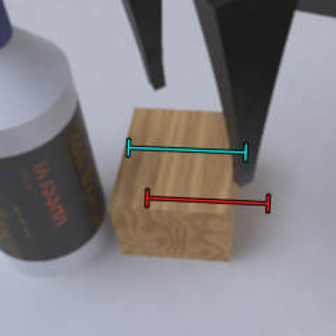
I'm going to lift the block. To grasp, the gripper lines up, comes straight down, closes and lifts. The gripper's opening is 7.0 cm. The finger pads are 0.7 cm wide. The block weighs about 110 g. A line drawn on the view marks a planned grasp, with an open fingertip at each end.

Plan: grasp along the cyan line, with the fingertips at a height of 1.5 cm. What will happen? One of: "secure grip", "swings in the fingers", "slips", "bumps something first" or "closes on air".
secure grip
